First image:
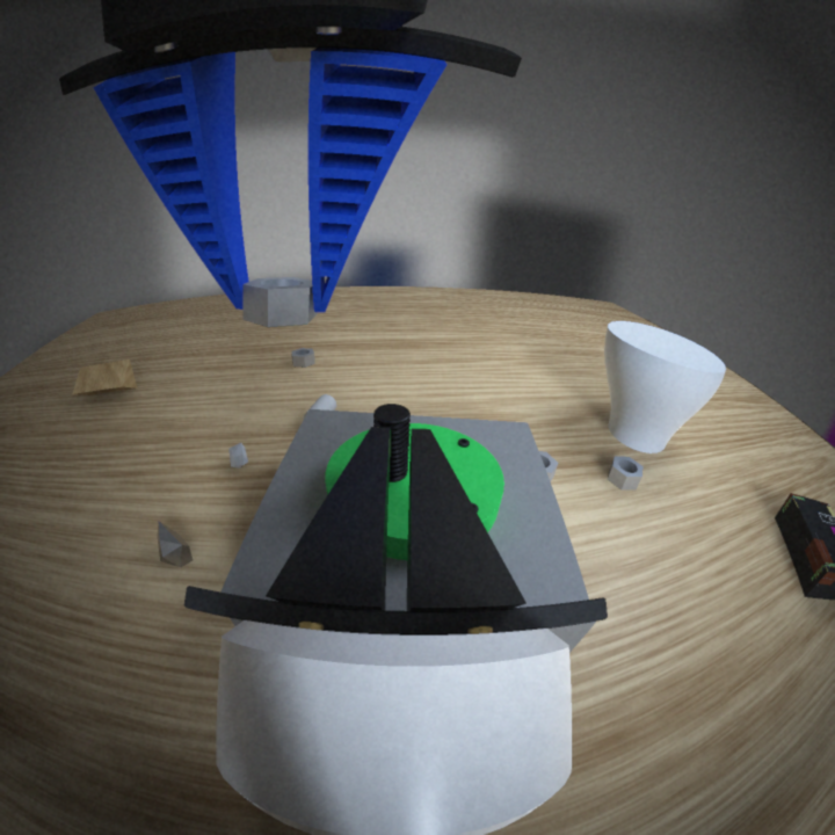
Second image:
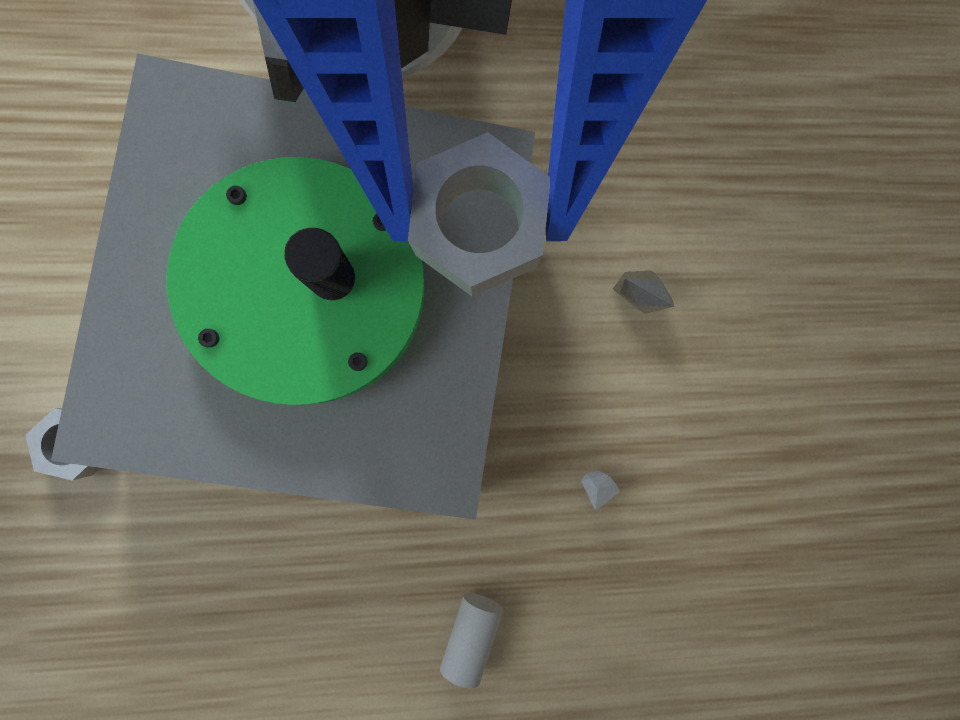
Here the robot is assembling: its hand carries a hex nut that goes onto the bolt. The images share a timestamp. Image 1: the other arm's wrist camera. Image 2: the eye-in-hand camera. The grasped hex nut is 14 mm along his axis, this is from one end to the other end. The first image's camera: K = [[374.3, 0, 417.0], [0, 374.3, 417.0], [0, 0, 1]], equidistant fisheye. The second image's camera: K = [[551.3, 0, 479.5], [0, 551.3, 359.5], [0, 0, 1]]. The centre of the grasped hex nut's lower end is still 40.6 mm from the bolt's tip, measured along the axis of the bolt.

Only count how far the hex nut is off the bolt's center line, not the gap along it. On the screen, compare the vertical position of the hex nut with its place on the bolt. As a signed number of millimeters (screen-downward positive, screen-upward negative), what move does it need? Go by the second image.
-3.8 mm

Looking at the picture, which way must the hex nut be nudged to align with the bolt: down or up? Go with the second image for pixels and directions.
Up

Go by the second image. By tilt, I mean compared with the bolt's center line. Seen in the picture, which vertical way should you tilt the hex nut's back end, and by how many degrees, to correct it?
Up, 2.1°

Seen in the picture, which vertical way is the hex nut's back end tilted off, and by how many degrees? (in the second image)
Down, 2.1°

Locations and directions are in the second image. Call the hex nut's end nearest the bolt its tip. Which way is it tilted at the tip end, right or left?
right
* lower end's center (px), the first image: (280, 317)
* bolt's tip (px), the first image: (392, 412)
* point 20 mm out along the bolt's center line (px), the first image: (393, 368)
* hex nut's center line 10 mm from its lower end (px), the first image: (281, 291)
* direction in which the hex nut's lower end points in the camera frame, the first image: [-0.14, 0.87, 0.47]
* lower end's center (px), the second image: (479, 228)
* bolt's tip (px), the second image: (312, 253)
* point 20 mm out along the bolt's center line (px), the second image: (294, 233)
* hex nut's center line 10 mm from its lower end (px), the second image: (479, 214)
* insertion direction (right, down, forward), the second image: [-0.09, 0.06, 0.99]
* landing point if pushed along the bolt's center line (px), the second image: (466, 270)
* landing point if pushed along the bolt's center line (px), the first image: (290, 409)
